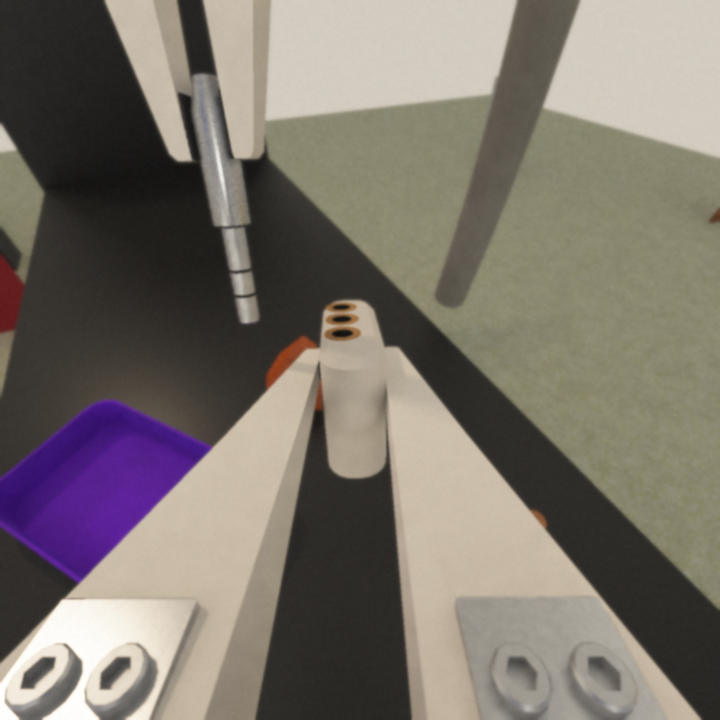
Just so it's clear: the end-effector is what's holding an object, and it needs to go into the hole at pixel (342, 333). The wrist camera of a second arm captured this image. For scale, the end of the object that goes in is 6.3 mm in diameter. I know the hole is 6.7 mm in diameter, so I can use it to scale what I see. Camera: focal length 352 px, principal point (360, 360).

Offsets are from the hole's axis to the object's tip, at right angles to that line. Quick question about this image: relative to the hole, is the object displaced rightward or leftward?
It's displaced leftward.

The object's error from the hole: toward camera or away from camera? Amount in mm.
Away from camera, 13.5 mm.
